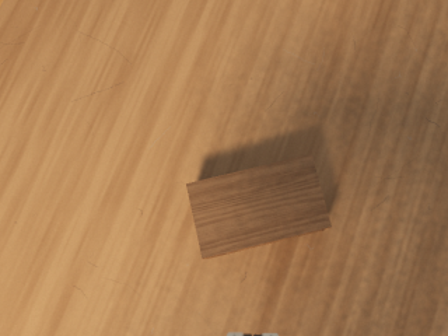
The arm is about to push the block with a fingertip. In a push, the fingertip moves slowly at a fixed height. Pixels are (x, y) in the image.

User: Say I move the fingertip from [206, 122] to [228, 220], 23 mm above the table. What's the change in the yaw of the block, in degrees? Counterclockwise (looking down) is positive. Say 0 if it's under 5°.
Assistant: 50
